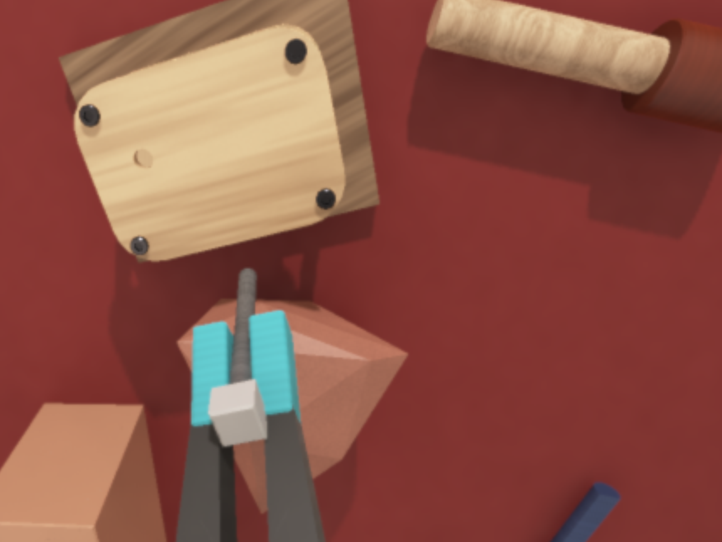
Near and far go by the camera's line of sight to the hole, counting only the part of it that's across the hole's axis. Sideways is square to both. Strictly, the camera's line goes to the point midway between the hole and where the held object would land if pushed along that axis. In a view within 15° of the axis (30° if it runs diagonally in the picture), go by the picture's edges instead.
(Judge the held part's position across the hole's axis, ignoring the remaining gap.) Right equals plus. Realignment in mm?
-36 mm

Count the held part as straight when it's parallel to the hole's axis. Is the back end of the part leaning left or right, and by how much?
Right, 5°

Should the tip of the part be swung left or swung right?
It should be swung right.

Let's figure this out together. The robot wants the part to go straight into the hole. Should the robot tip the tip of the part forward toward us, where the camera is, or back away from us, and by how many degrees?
Back away from us, 2 degrees.

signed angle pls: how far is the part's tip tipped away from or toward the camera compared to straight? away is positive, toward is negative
-2°

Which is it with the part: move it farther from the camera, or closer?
Move it closer to the camera, 12 mm.
